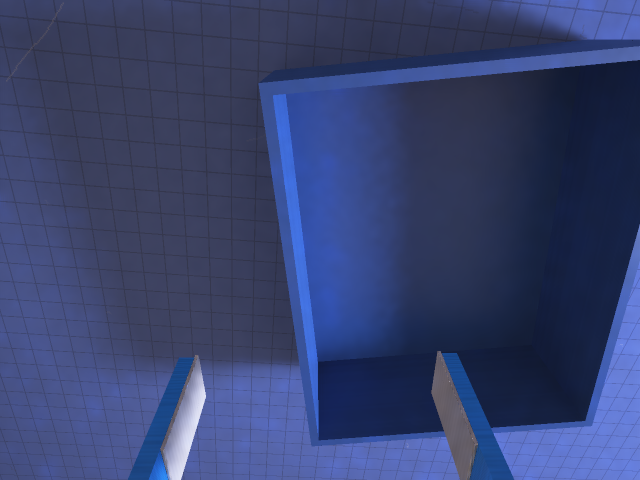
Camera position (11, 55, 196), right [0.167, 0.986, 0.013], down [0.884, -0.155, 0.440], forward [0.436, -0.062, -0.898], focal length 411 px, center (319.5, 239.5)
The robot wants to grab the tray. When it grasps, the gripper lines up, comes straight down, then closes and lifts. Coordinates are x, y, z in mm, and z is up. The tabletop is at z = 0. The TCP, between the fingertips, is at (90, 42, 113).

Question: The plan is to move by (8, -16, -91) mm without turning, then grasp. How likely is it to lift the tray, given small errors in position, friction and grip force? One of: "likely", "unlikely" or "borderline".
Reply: likely
